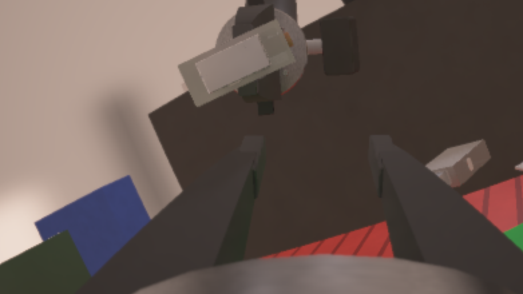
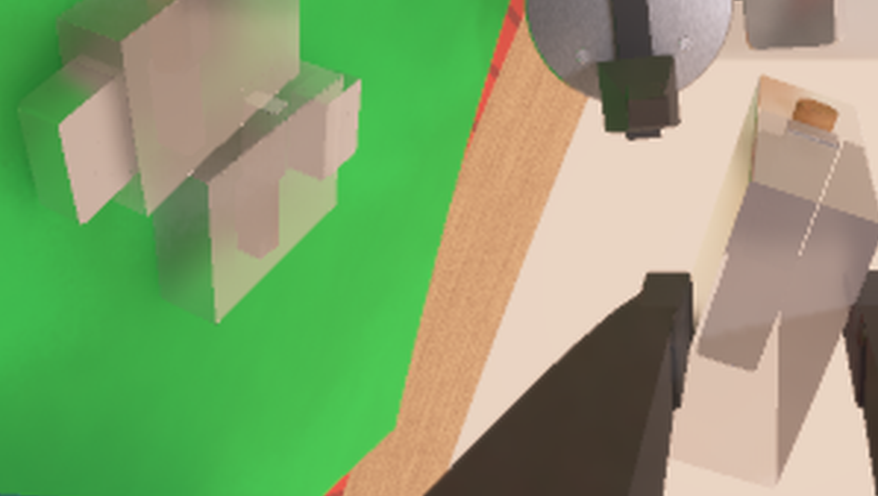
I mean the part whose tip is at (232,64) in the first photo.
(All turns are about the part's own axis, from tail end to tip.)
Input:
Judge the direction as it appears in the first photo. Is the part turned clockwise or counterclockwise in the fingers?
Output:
Counterclockwise
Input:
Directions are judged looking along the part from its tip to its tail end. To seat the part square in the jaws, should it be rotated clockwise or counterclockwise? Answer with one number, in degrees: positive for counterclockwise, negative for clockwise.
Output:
-19
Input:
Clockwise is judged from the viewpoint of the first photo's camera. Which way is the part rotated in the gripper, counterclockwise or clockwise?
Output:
Counterclockwise
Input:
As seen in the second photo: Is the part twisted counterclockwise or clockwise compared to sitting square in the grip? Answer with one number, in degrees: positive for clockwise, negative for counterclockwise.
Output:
19
